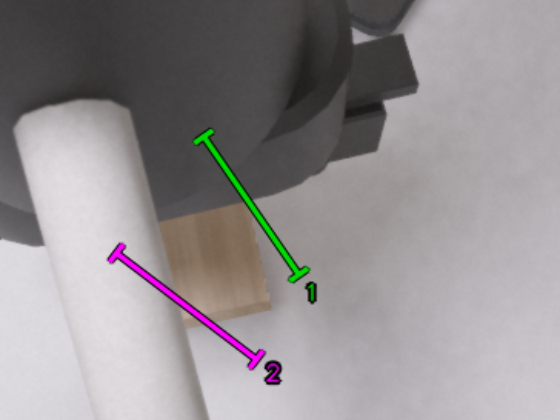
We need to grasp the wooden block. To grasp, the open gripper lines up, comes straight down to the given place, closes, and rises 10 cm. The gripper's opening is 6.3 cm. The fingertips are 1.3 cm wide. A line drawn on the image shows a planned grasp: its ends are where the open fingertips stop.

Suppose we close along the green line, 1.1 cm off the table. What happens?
It slips out as the fingers close.
